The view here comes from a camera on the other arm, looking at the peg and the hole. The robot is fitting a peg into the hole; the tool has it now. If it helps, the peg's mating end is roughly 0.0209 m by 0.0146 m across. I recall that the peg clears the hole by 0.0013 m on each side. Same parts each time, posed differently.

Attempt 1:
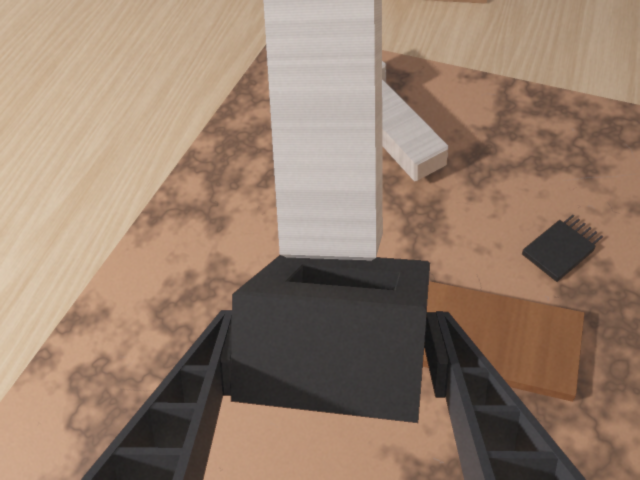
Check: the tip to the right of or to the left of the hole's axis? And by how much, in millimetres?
3.1 mm left
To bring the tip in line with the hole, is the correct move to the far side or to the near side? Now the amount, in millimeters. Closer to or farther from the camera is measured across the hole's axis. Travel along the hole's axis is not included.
2.5 mm to the far side
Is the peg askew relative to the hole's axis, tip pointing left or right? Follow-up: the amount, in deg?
4° right
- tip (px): (333, 248)
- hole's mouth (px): (345, 276)
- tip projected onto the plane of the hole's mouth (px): (331, 278)
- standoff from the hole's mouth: 6.9 mm

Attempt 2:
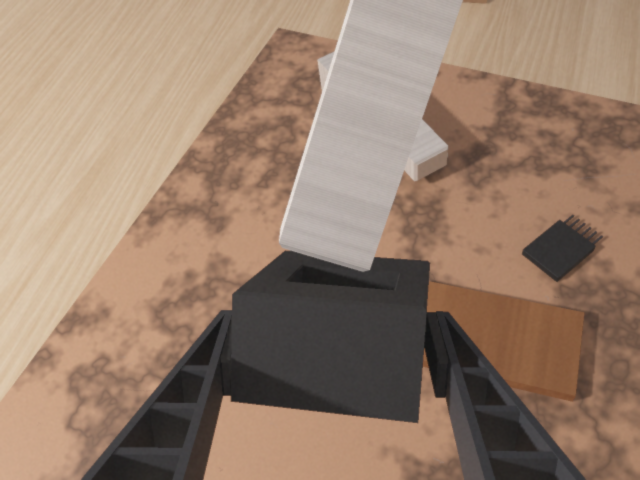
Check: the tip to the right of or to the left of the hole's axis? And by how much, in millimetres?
5.6 mm left
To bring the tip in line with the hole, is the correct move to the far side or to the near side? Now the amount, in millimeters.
1.1 mm to the near side
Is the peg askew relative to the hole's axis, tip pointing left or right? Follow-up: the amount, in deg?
15° left
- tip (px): (321, 252)
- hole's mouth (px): (345, 276)
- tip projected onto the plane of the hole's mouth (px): (321, 274)
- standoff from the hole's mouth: 5.1 mm

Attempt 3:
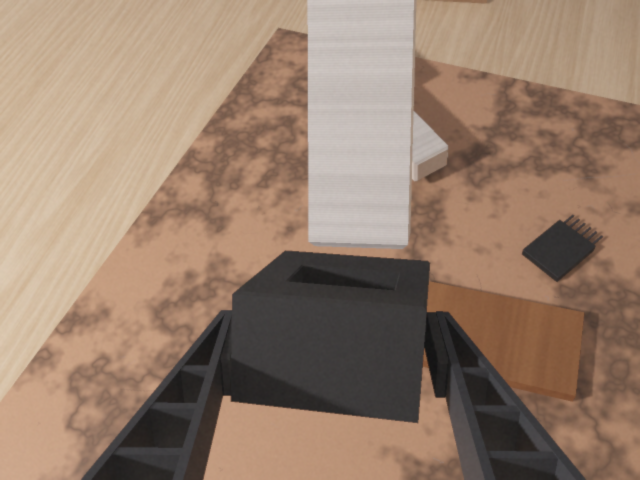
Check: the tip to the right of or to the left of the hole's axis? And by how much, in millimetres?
3.2 mm right
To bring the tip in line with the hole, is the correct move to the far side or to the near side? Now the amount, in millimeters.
4.0 mm to the far side
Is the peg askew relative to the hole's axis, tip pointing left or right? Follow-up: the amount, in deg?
2° right
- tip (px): (361, 242)
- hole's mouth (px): (345, 276)
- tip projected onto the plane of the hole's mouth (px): (359, 281)
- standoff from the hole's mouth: 8.9 mm

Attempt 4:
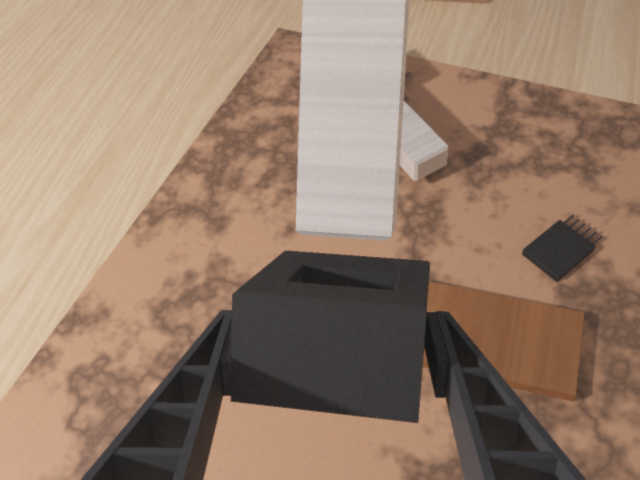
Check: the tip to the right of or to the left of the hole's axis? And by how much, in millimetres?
0.0 mm
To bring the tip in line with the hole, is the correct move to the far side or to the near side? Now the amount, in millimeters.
0.0 mm
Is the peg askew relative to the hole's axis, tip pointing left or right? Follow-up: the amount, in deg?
0°
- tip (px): (347, 233)
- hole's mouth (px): (345, 276)
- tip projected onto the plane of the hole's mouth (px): (345, 276)
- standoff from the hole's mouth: 10.1 mm

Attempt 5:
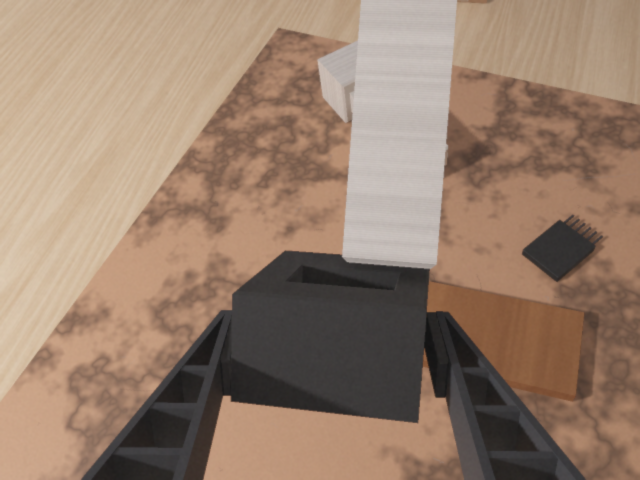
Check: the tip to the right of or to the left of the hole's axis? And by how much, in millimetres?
10.1 mm right
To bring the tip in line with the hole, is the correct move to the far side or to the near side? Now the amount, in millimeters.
3.3 mm to the near side
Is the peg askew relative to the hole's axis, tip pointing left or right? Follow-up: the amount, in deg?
1° left
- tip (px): (389, 264)
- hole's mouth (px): (345, 276)
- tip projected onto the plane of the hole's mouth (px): (389, 275)
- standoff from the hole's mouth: 2.7 mm

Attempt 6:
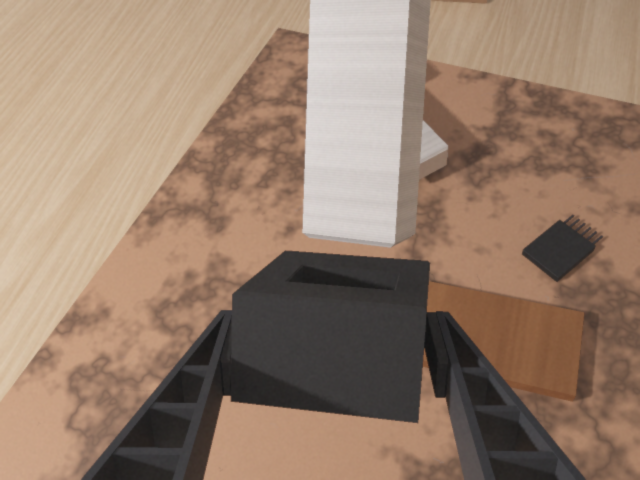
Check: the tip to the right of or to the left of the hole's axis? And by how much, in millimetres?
2.8 mm right
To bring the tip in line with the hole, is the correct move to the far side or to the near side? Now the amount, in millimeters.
4.4 mm to the far side
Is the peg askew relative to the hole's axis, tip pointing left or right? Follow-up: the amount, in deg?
0°
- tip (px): (359, 238)
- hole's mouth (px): (345, 276)
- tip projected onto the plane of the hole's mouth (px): (357, 281)
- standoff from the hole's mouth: 9.8 mm

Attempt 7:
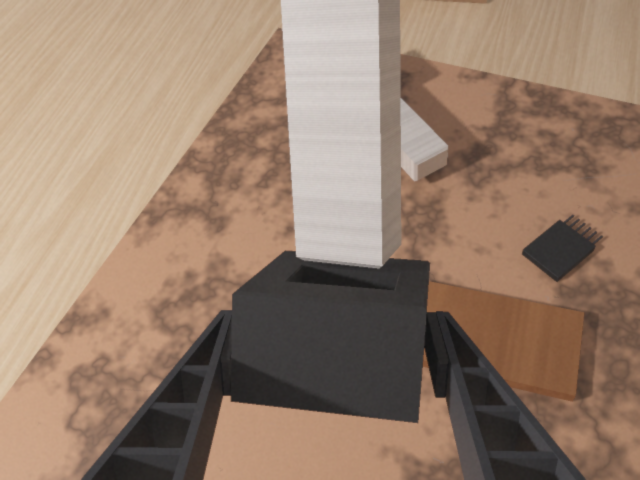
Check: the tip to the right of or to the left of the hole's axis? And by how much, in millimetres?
0.8 mm right
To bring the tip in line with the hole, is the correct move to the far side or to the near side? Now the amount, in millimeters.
5.1 mm to the near side
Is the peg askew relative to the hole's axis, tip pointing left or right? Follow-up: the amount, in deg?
4° right
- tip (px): (349, 255)
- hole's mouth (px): (345, 276)
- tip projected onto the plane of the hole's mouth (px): (349, 271)
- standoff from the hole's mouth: 4.0 mm

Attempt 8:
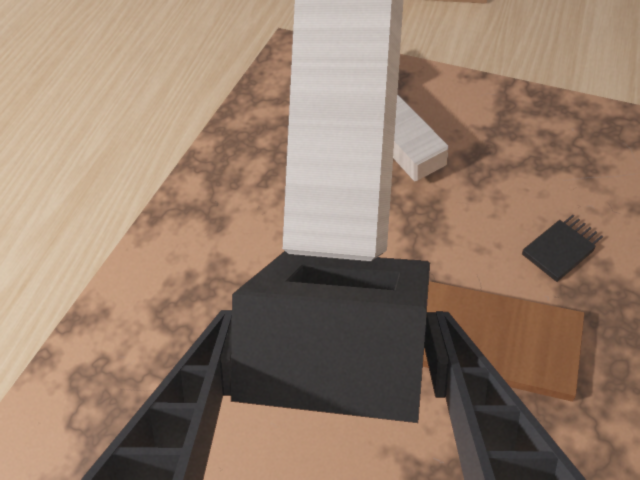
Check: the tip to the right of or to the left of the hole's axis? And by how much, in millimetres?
2.4 mm left
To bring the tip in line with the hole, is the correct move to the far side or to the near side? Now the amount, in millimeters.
0.3 mm to the near side
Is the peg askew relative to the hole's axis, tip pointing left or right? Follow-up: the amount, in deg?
1° left
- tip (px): (336, 254)
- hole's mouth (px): (345, 276)
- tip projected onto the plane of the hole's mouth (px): (335, 275)
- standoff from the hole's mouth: 5.0 mm
